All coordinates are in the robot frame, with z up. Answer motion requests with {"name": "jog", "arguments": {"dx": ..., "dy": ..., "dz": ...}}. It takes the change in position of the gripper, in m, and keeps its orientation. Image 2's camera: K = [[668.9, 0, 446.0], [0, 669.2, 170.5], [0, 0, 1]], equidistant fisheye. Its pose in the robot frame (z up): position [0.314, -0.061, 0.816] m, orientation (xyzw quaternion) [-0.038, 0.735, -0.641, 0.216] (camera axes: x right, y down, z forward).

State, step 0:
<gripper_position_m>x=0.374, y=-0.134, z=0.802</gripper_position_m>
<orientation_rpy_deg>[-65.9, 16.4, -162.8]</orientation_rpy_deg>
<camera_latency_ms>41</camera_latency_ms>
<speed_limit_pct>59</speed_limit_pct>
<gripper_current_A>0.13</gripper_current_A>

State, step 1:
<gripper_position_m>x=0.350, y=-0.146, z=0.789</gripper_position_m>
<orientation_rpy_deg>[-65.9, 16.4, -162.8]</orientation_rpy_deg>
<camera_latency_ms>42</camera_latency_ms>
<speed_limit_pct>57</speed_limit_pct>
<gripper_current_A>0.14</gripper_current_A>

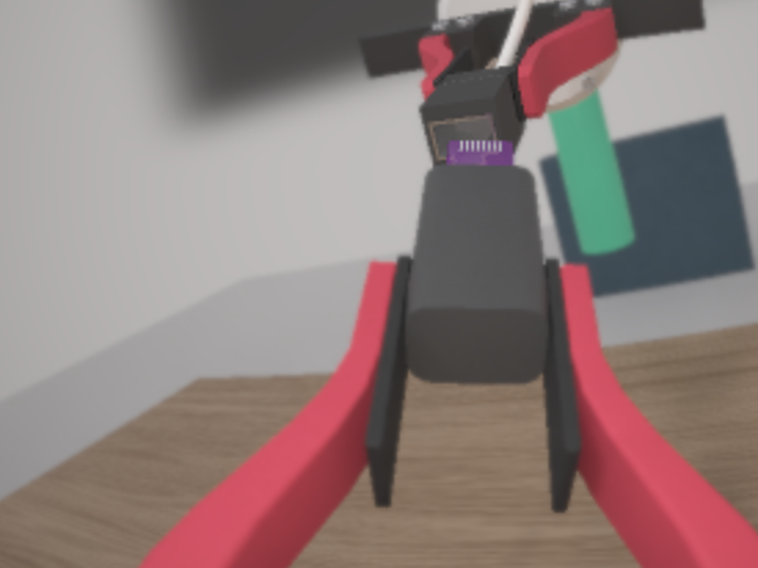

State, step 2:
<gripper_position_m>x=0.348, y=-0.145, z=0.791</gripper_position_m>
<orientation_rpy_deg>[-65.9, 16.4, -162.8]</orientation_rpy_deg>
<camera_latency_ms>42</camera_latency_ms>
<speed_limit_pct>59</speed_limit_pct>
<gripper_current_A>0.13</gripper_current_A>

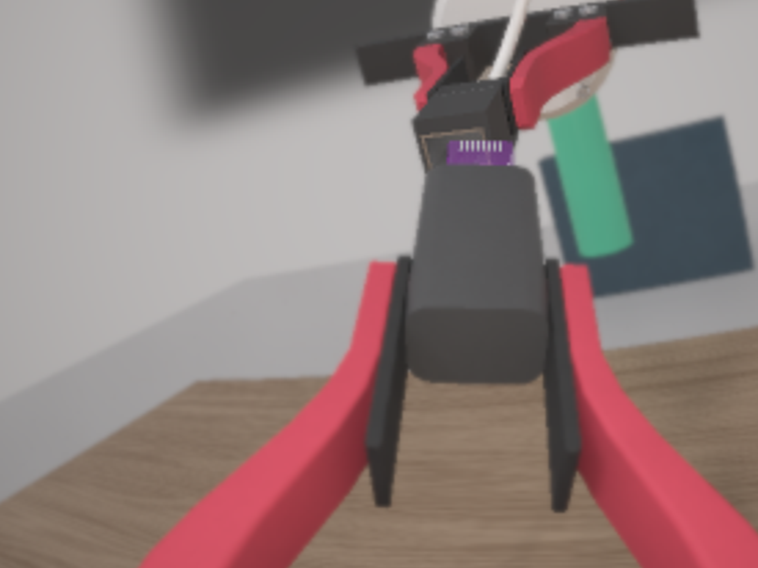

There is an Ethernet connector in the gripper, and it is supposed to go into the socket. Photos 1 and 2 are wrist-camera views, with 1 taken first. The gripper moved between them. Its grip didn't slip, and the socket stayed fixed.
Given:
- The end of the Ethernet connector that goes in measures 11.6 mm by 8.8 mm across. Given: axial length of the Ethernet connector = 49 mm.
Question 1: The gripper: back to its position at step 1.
{"name": "jog", "arguments": {"dx": 0.002, "dy": -0.001, "dz": -0.002}}
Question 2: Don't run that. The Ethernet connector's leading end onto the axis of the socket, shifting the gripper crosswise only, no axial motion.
{"name": "jog", "arguments": {"dx": 0.009, "dy": -0.001, "dz": -0.002}}
